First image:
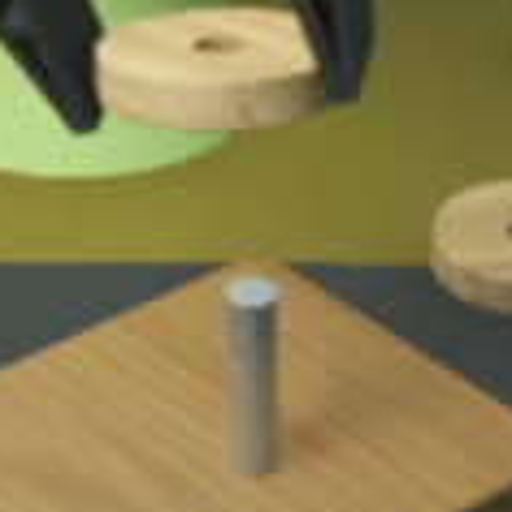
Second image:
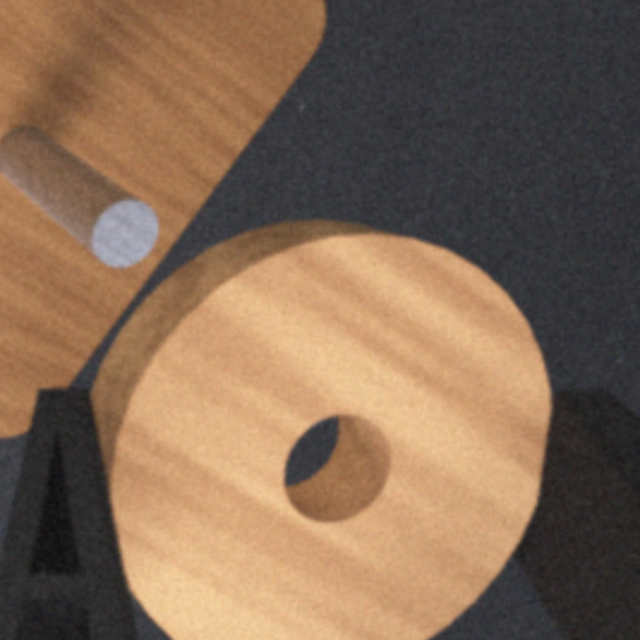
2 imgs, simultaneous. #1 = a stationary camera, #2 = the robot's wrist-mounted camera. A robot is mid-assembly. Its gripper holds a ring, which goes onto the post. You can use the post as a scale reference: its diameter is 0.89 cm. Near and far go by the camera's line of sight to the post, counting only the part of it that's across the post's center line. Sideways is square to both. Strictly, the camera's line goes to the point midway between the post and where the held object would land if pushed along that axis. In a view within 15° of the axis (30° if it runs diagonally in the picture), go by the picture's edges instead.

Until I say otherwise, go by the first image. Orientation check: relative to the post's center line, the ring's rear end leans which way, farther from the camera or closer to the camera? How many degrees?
farther, 11°
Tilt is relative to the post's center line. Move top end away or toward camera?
toward
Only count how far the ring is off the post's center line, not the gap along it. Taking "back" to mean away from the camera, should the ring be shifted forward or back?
back
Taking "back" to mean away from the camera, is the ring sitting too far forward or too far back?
too far forward
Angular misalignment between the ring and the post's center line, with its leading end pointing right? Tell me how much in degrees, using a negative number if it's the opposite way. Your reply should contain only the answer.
1
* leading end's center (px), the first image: (224, 91)
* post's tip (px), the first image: (251, 291)
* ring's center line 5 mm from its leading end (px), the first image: (223, 61)
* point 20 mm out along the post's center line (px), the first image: (249, 192)
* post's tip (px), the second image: (125, 234)
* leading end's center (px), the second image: (289, 436)
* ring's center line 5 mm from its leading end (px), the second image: (319, 456)
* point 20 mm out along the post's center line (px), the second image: (205, 296)
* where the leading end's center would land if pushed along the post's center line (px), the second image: (102, 269)
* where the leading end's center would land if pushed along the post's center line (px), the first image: (228, 303)
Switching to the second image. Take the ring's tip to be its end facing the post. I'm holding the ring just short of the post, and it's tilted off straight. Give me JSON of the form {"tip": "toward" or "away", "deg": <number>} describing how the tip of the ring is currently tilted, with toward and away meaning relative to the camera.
{"tip": "away", "deg": 10}
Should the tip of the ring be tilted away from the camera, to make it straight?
No
